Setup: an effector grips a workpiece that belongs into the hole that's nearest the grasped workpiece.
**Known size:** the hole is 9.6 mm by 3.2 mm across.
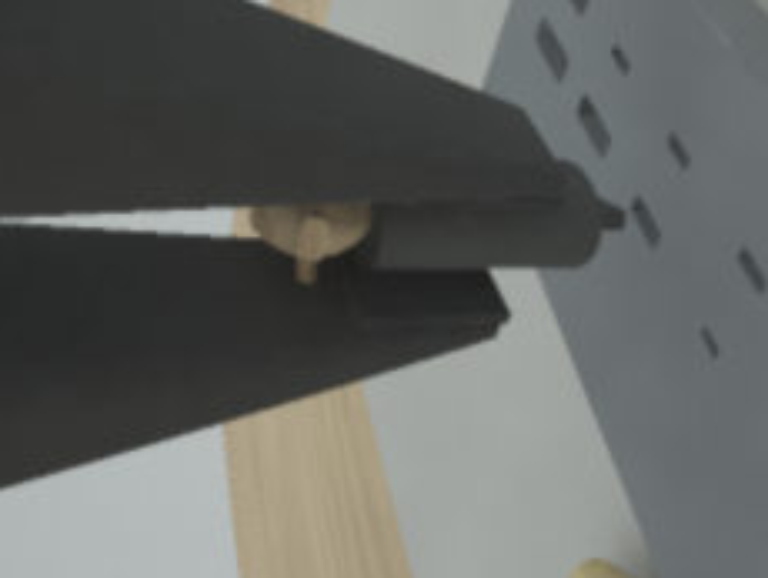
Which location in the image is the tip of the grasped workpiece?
(611, 213)
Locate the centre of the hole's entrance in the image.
(645, 221)
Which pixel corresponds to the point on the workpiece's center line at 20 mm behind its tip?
(469, 210)
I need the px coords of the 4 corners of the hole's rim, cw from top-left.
(637, 191), (662, 235), (653, 252), (629, 208)
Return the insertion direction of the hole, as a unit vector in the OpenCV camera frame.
[0.91, 0.05, 0.42]
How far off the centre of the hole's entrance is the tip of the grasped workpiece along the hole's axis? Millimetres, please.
6.8 mm
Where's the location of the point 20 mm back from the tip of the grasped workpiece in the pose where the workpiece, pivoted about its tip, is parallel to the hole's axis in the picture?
(471, 203)
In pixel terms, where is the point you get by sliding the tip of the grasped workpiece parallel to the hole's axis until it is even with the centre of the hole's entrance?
(655, 216)
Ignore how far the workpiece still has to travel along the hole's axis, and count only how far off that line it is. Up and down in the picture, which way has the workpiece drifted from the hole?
Up
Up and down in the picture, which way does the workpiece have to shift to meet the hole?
Down
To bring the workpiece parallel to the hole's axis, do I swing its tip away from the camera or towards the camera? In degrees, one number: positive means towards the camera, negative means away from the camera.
-2
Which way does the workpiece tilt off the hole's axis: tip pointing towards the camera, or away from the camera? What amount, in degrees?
2° towards
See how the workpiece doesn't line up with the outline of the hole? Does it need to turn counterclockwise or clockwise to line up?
clockwise
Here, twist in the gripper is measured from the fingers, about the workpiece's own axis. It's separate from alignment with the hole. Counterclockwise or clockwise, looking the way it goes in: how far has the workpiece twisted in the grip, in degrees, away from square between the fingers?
counterclockwise, 27 degrees
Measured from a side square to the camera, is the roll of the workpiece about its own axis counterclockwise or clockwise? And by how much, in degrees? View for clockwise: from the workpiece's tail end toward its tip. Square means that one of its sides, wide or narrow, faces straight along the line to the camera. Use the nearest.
12° clockwise
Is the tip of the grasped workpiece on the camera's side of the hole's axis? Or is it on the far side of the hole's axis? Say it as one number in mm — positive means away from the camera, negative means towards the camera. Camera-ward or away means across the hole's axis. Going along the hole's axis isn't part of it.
-2.6
